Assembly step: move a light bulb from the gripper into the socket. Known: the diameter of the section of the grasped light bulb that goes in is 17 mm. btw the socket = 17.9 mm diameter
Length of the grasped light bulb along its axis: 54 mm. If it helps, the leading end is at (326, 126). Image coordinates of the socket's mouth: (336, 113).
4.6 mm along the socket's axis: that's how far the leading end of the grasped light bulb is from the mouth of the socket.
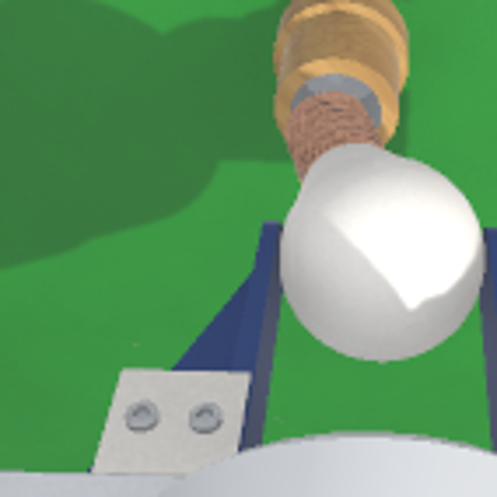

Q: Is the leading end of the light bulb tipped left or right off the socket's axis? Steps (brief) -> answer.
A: Leading end at (326, 126)
50 mm back along its center line: (405, 313)
If it were straight, that would be at (305, 317)
The difference has a component of 99.4 px right
At about 6.49 px/mm, that's 99.4 / 6.49 = 15.3 mm
Its rear end leans asin(15.3 / 50) = 18° that way, so its leading end points left
=> Left
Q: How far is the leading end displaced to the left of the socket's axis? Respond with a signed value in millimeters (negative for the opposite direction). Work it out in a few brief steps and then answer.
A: Leading end at (326, 126), socket at (336, 113)
Gap along the axis ≈ 4.6 mm
Pushed straight in, it lands at (327, 112)
Its miss has a component of 8.7 px left
Scale that way ≈ 5.11 px/mm
Offset = 8.7 / 5.11 = 1.7 mm
=> 1.7
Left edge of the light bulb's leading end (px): (287, 129)
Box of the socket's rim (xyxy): [290, 73, 381, 149]
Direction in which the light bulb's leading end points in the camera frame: [-0.29, -0.69, 0.67]
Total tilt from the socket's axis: 18°
